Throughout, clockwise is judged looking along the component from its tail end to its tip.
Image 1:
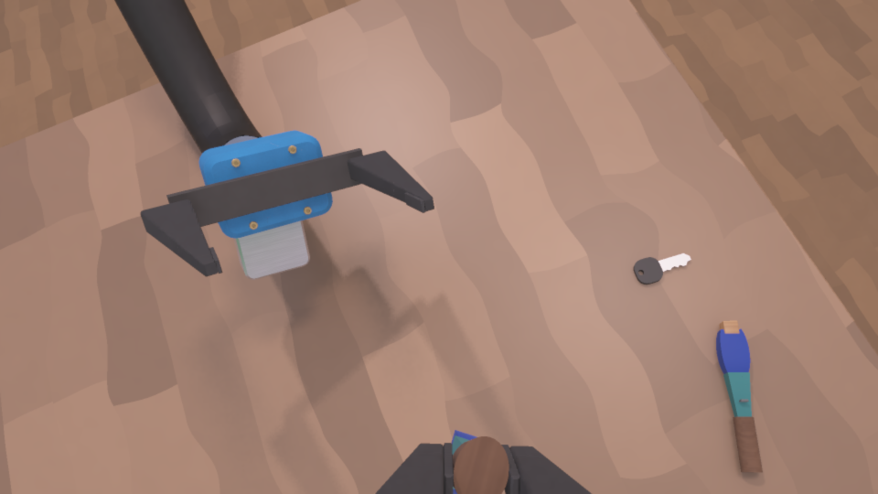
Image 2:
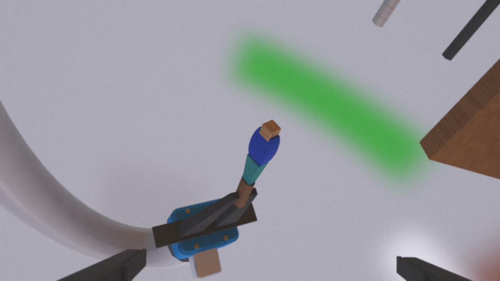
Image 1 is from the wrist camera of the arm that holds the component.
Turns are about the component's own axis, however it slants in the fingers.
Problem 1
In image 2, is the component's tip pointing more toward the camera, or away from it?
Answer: toward
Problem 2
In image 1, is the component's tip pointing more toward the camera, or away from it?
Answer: away
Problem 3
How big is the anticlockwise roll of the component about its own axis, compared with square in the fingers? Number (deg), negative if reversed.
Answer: -16
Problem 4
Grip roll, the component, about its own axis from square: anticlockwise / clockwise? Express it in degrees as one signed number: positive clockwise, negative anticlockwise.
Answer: 16
